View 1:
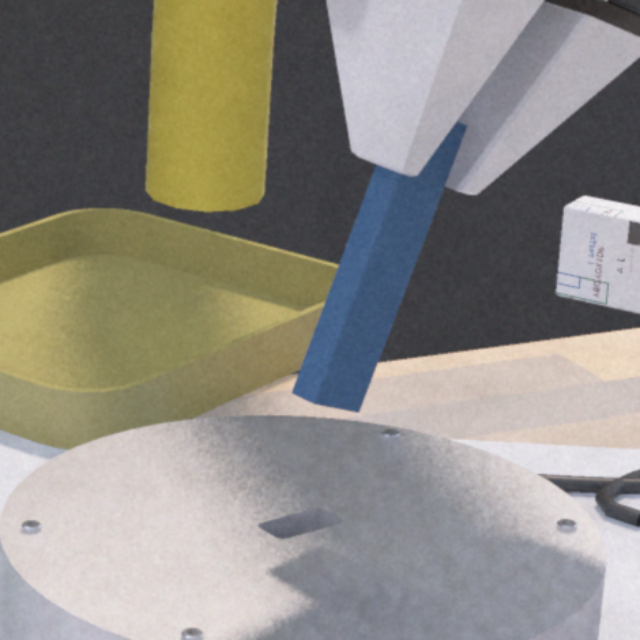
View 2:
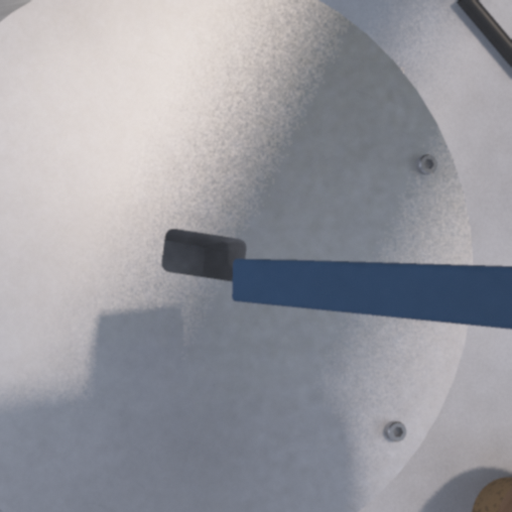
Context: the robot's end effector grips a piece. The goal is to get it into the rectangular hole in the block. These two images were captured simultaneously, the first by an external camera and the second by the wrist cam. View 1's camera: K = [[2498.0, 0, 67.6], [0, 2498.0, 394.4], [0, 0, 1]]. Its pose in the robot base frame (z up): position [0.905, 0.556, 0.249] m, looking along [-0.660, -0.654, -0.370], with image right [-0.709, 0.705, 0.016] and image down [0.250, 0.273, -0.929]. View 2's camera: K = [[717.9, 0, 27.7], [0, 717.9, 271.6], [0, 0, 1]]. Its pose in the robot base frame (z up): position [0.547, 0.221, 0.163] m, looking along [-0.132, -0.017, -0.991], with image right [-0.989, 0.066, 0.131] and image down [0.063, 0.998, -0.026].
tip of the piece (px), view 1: [325, 402]
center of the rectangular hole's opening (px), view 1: [300, 523]
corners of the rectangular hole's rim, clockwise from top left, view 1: [254, 524], [320, 506], [347, 521], [280, 540]
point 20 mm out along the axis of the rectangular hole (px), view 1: [305, 445]
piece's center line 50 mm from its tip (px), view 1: [402, 197]
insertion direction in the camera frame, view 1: [-0.02, 0.93, 0.37]
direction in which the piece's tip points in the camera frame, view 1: [-0.33, 0.93, 0.16]
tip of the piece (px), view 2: [266, 280]
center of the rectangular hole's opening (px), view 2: [204, 255]
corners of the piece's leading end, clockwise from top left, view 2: [233, 258], [300, 259], [298, 300], [231, 301]
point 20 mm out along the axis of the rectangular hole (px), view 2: [240, 250]
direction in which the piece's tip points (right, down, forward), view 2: [-0.49, -0.04, 0.87]
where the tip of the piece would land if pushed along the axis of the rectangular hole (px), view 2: [201, 282]
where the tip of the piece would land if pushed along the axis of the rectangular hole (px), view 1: [317, 532]
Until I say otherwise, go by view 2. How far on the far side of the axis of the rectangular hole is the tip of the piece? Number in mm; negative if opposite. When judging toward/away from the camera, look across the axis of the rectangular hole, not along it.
-1
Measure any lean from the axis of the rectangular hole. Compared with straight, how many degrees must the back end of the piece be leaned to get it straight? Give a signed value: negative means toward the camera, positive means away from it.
-21°
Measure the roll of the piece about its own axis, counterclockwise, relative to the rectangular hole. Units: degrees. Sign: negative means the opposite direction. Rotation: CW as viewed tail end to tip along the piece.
8
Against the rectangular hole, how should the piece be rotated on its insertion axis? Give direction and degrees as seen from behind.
Clockwise 8°
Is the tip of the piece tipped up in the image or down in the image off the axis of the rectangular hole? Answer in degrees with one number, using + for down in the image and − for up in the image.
-5
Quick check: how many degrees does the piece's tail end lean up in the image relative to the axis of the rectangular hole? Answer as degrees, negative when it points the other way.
-5
